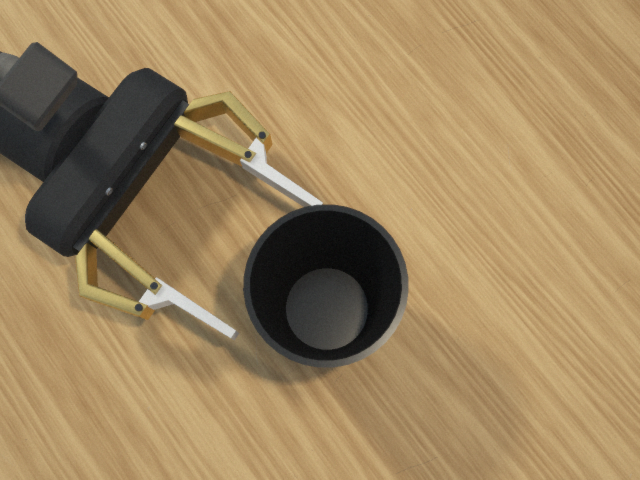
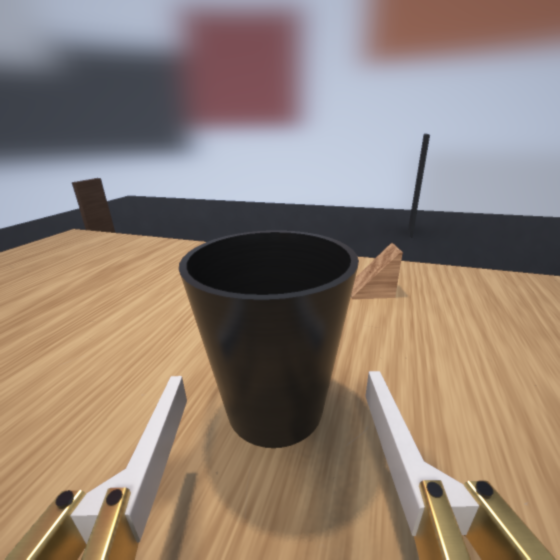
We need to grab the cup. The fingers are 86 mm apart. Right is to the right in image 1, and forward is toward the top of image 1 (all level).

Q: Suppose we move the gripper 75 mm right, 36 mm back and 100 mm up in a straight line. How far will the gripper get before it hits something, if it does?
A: About 46 mm
